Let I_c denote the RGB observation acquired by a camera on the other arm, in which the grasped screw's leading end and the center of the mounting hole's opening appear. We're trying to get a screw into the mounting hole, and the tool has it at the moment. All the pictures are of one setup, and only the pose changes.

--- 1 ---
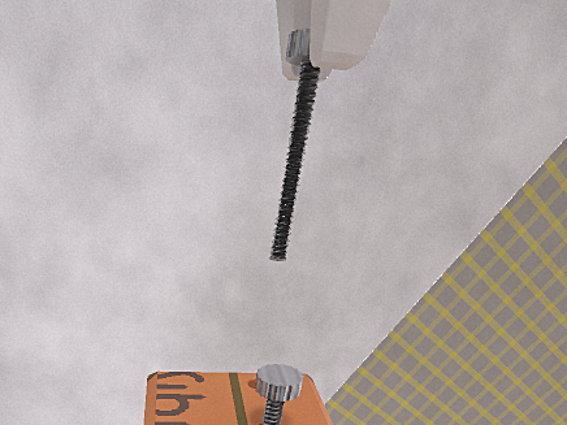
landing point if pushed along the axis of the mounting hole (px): (259, 380)

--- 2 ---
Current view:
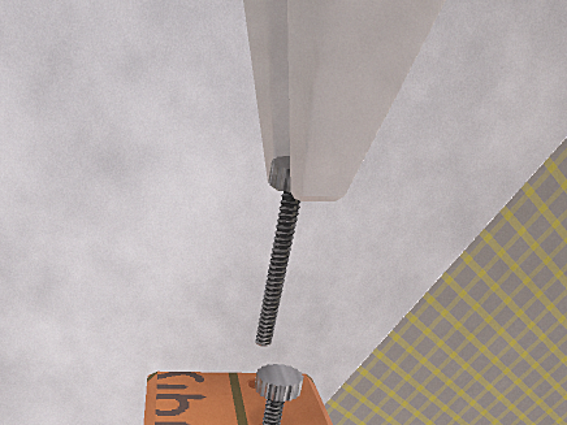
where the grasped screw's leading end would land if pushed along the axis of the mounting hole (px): (256, 386)

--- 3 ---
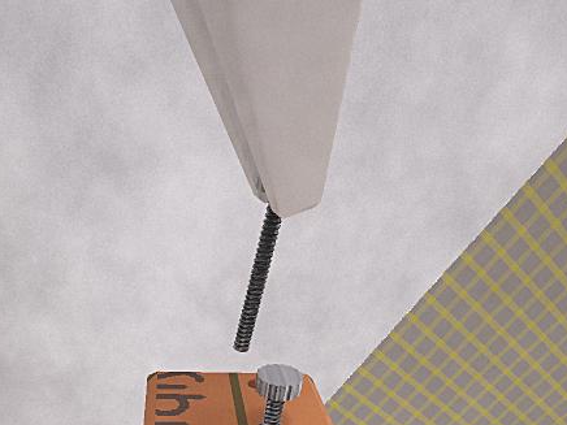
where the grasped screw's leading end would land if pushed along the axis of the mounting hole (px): (236, 383)

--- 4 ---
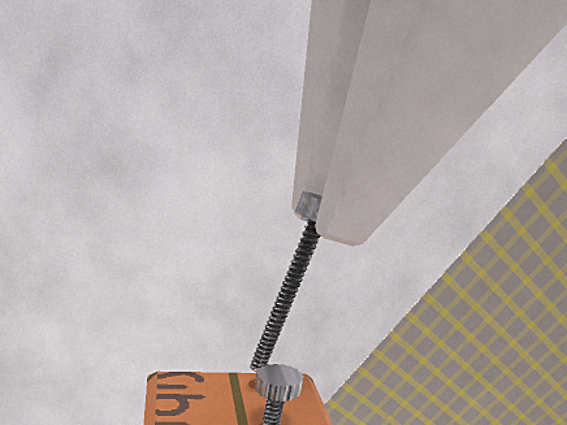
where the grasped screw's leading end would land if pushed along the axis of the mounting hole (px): (253, 393)

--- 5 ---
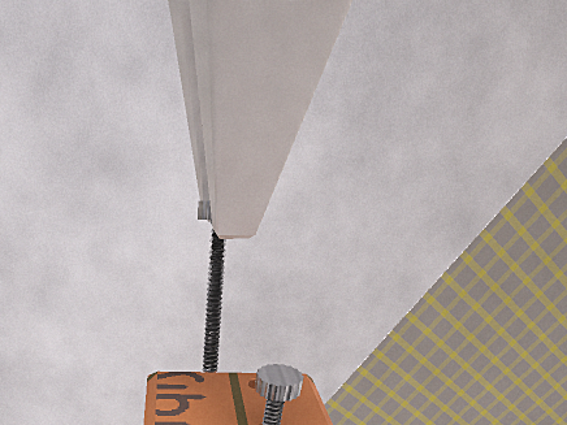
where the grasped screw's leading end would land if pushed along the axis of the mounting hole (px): (209, 383)

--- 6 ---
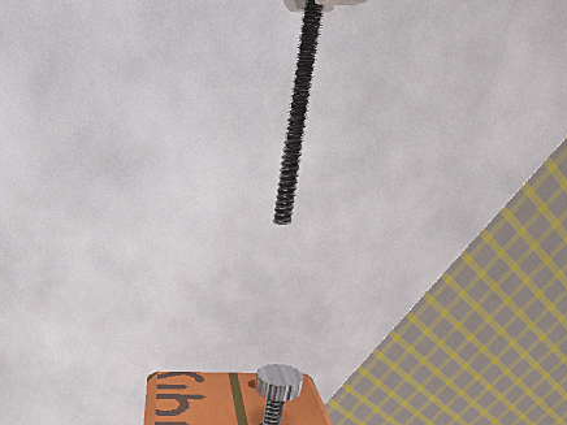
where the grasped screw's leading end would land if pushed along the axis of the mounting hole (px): (257, 383)

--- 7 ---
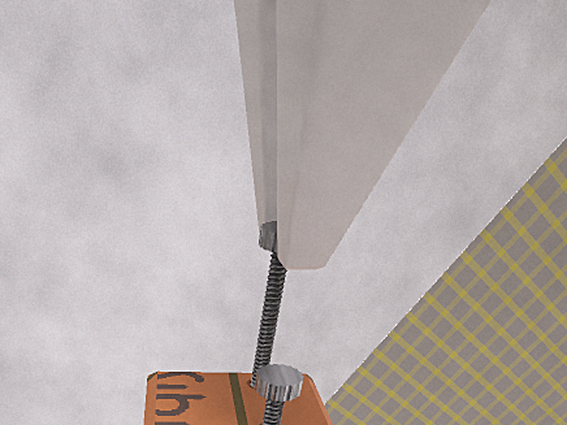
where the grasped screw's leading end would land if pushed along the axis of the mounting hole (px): (257, 386)

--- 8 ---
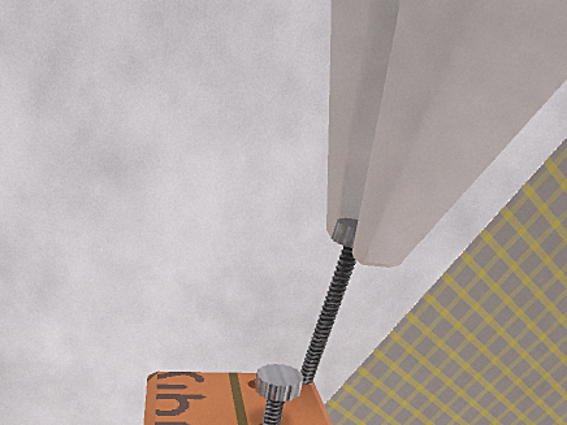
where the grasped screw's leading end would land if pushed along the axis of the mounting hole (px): (304, 383)
